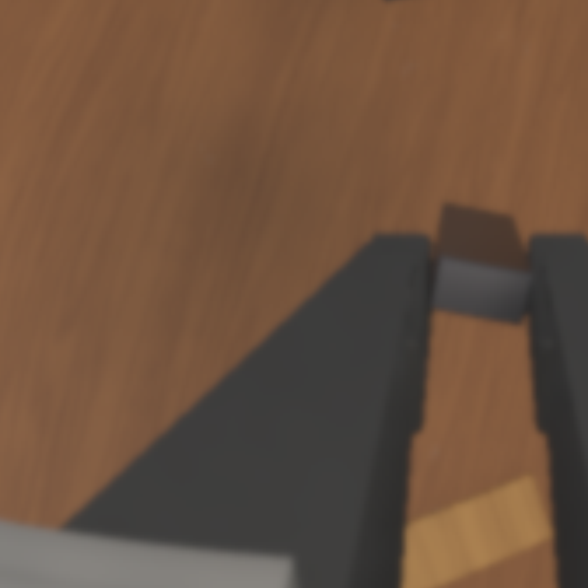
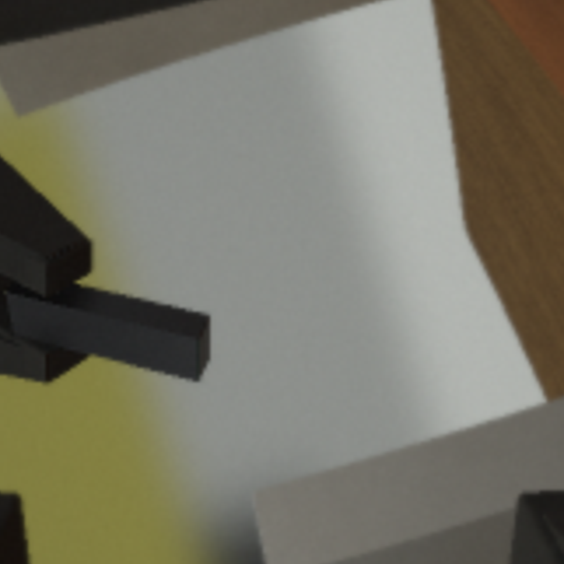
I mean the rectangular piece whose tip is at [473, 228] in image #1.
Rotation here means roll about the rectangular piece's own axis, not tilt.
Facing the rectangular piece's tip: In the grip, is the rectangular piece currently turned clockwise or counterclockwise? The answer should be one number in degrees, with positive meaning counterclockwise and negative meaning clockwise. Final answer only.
11.9
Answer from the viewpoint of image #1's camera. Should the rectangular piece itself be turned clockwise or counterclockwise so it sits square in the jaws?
counterclockwise
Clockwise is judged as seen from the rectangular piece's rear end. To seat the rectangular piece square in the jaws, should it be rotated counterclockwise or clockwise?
counterclockwise
